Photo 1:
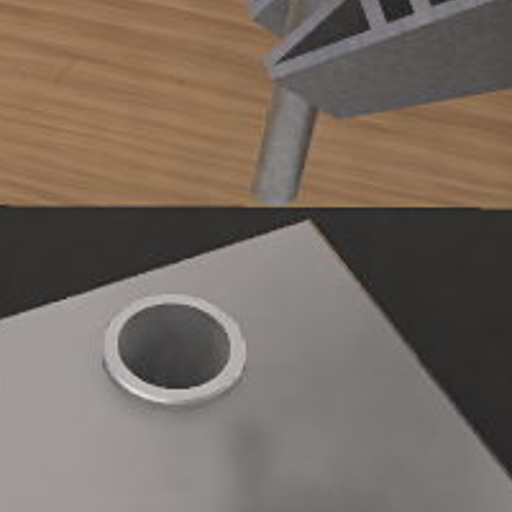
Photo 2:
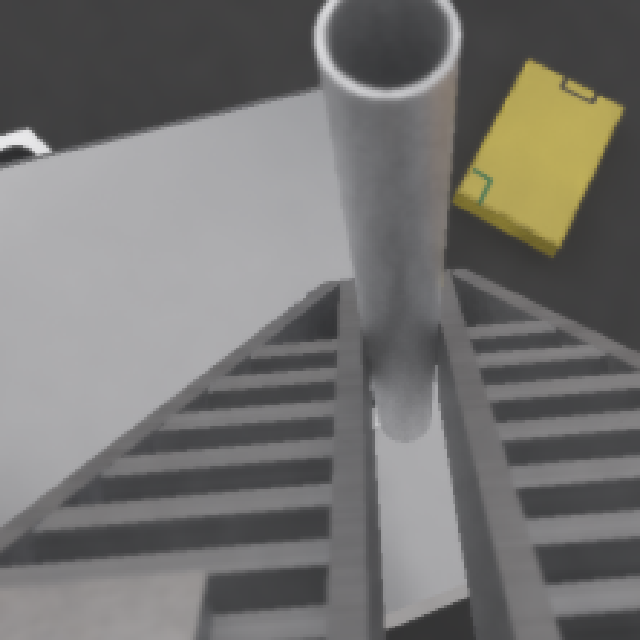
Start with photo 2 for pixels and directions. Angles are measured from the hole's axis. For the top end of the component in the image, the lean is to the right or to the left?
left
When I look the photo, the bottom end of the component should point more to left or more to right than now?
left
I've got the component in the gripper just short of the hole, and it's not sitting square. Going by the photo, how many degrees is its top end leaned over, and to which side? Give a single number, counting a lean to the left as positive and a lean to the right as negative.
9°
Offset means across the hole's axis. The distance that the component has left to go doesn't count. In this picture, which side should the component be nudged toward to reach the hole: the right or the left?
It should be nudged toward the left.
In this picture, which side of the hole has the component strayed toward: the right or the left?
It has strayed toward the right.
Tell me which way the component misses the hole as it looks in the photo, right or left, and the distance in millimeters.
Right, 4.3 millimeters
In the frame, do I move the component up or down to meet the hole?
up
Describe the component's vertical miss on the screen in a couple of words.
Too far down
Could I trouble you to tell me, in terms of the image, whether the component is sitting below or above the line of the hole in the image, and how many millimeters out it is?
Below, 12.1 mm
